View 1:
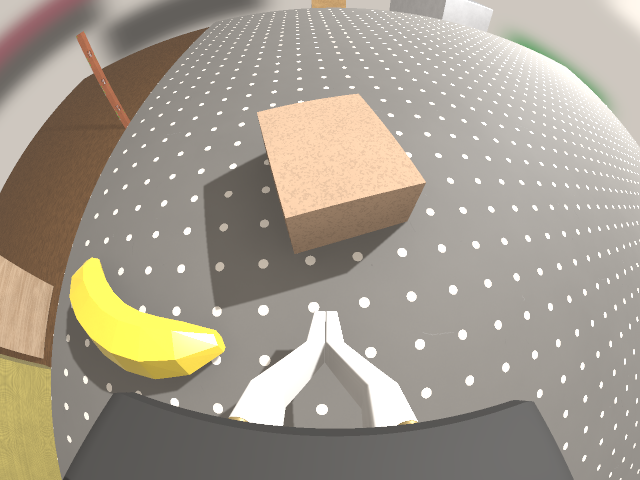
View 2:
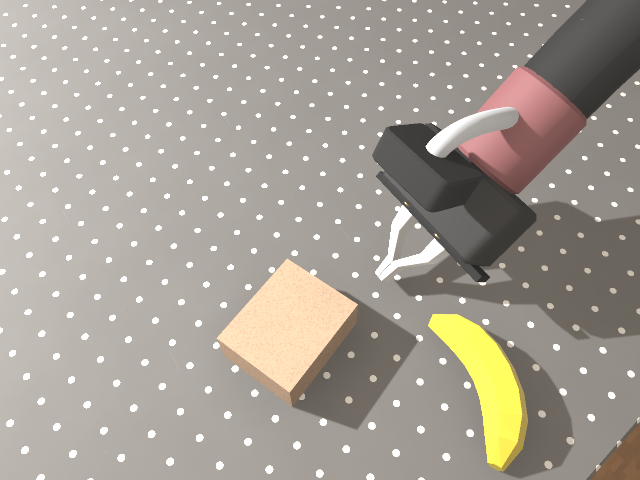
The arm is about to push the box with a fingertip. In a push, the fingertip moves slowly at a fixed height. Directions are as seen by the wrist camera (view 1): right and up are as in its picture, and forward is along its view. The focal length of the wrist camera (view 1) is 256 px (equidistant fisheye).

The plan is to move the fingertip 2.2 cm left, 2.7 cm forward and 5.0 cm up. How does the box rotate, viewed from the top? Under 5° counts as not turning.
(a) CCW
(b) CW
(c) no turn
b
